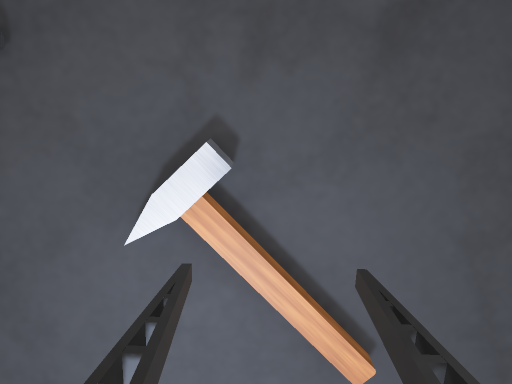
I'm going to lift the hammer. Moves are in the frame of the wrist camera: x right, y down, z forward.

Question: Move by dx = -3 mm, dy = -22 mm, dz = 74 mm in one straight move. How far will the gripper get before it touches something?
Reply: All the way

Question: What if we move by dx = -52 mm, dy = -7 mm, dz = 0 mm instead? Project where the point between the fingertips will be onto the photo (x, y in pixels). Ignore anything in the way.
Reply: (148, 259)

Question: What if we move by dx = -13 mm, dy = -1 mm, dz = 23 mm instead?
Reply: (244, 262)

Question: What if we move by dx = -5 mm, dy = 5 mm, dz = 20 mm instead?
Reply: (261, 277)

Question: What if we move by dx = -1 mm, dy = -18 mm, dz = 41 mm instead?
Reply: (269, 224)
